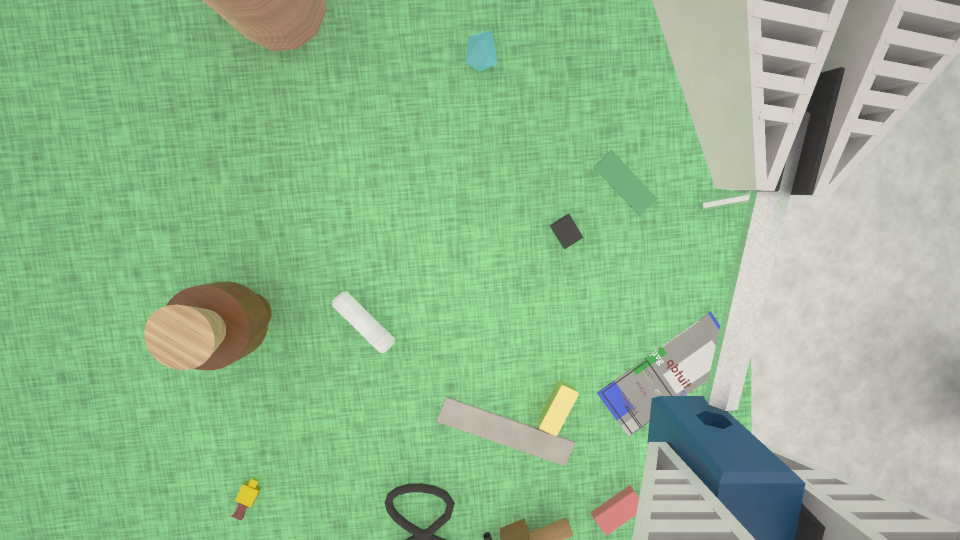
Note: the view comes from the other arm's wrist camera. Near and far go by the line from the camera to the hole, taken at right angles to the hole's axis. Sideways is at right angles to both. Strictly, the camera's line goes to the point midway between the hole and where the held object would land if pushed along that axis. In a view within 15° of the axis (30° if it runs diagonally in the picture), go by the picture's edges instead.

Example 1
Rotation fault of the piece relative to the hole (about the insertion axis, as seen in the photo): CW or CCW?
CW
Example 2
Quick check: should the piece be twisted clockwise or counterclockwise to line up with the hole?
counterclockwise
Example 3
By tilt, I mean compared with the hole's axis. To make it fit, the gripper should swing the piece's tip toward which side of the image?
Right
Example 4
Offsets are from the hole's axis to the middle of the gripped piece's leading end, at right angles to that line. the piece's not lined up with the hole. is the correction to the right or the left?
to the left
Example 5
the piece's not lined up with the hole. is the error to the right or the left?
to the right
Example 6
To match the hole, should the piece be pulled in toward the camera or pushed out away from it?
Pulled in
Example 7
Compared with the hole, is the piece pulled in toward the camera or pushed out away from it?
Pushed out
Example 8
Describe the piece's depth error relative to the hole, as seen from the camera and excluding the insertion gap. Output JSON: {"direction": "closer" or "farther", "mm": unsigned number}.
{"direction": "farther", "mm": 3.0}
